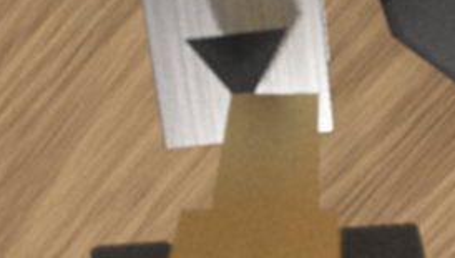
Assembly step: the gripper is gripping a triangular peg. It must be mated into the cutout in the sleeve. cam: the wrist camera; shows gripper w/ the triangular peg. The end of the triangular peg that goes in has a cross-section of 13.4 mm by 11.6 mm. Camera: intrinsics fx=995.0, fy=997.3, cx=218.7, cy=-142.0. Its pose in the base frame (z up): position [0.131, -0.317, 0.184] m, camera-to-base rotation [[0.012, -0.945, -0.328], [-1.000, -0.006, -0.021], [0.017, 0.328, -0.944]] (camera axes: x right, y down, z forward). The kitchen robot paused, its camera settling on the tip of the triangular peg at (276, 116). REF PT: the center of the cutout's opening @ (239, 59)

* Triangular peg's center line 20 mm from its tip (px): (269, 194)
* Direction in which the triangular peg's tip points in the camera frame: [0.10, -0.27, 0.96]
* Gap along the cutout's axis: 7.8 mm
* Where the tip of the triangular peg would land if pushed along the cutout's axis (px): (272, 88)
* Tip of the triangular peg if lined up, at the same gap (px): (241, 86)

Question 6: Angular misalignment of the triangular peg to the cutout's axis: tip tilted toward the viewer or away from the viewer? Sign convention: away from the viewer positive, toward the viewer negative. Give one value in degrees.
4

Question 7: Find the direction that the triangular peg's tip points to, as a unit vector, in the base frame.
[-0.06, -0.11, -0.99]

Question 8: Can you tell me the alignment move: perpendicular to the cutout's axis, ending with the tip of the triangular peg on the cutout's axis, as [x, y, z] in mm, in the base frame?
[5.1, 5.4, 0.0]

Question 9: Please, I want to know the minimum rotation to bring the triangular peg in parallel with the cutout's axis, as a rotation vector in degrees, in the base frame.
[7, -4, 0]

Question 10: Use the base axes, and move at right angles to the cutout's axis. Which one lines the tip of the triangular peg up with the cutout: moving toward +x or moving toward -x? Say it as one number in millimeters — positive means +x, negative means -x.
5.1

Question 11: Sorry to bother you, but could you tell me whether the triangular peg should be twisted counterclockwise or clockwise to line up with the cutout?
Counterclockwise

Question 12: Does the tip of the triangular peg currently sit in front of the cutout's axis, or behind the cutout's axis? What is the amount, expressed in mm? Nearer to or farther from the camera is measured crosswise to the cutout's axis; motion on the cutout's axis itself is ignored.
Behind, 5.7 mm

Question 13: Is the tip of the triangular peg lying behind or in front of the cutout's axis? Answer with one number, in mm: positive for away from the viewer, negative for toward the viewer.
5.7

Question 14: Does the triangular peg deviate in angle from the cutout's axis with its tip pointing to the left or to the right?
Right

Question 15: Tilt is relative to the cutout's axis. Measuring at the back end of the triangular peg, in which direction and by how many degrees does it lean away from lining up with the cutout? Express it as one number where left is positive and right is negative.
+6°
